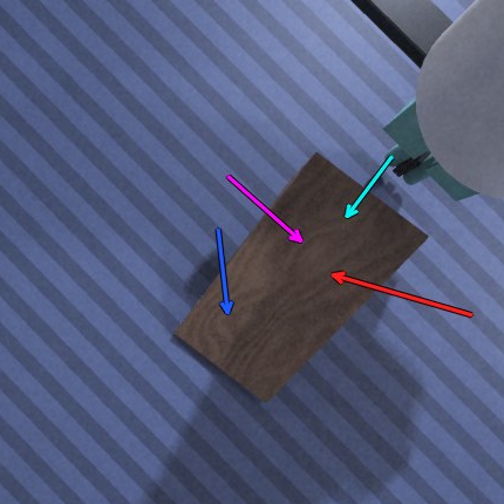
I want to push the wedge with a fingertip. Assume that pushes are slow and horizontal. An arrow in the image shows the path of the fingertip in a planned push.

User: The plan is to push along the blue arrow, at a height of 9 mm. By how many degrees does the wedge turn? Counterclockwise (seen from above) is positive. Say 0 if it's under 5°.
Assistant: 25
